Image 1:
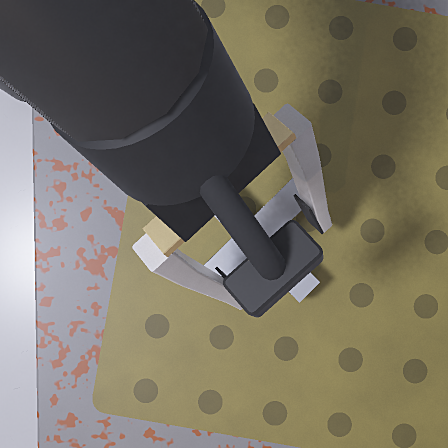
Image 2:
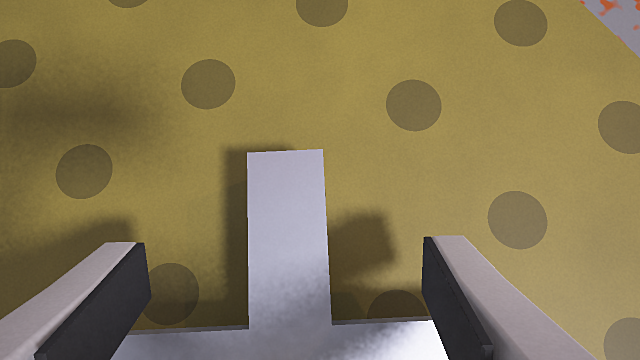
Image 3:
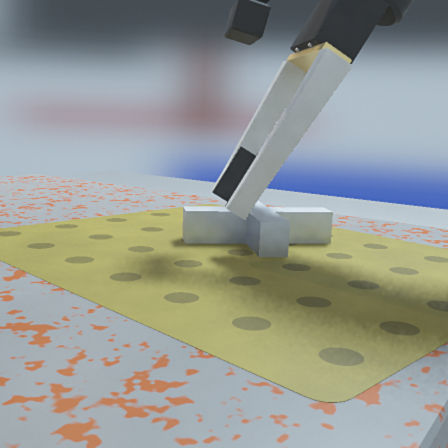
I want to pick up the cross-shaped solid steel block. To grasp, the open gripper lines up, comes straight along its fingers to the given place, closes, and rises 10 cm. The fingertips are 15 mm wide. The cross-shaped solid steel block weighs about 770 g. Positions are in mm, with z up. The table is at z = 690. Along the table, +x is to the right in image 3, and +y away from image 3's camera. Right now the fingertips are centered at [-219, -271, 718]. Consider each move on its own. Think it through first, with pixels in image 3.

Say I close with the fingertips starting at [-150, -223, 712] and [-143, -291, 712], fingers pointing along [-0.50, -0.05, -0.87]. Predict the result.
Open fingertips: [307, 205] and [330, 221]
Their height above the table: 22 mm
Way in: clear.
The fingers overlap it by 6 mm from their tips.
Width at the pads: 20 mm
Once gripped, the pads press on it head-on.
Weight: about 770 g
Center of mass: [257, 224]
That's more twist than the pads can resist.
Answer: It swings in the fingers, since they grip too far from its center of mass.

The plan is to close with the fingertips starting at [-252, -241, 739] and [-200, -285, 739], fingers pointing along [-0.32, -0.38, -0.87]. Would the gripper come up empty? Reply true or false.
Open fingertips: [185, 171] and [253, 180]
Their height above the table: 49 mm
Way in: clear.
Between the pads: nothing. They close 24 mm short of it.
Answer: true
